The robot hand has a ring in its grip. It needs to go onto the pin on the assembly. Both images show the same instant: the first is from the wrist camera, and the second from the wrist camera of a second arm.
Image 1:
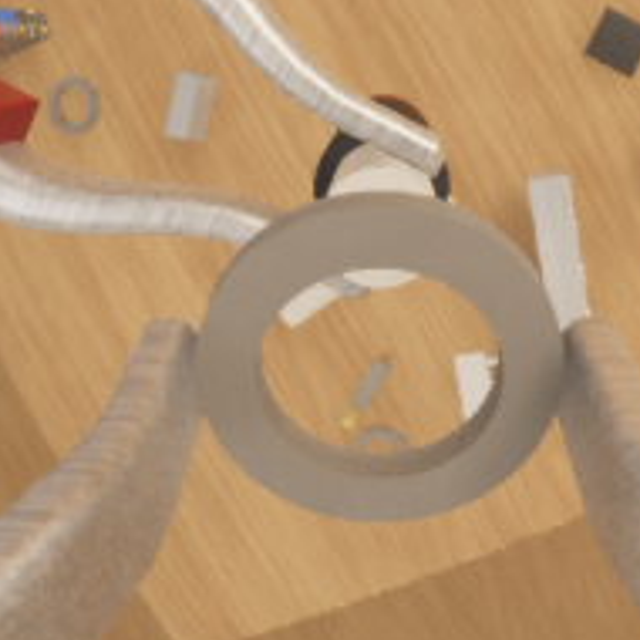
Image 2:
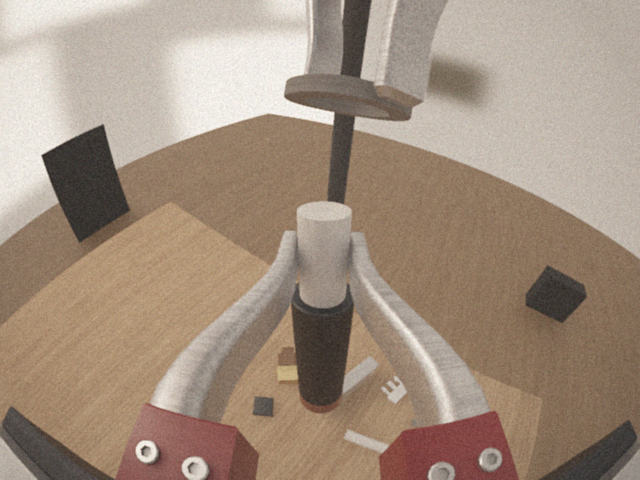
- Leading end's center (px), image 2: x=347, y=107
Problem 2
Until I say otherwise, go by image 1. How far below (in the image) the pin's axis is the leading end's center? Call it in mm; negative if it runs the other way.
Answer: 7.1
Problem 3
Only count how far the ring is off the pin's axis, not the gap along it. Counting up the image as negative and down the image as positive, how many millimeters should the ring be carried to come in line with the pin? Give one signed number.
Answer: -7.1 mm
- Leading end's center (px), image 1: x=379, y=358
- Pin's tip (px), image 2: x=324, y=210
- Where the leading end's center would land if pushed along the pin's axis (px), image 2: x=343, y=206
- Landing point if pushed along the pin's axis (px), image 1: x=382, y=278
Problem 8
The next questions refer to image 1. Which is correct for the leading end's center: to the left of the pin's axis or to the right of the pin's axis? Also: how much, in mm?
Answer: 0.3 mm right
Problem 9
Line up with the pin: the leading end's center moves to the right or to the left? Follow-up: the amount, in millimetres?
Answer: 0.3 mm left
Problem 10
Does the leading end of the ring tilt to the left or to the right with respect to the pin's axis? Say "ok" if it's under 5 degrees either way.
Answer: ok
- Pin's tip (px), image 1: x=380, y=228
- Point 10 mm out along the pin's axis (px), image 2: x=324, y=178
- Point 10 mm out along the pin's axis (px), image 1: x=379, y=245
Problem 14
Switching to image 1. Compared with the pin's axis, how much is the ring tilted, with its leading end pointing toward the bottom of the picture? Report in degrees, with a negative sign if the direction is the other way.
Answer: -9.8
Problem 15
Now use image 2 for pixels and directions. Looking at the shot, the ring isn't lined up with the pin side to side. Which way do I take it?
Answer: Left
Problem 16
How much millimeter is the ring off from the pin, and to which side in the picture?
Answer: 6.1 mm to the right
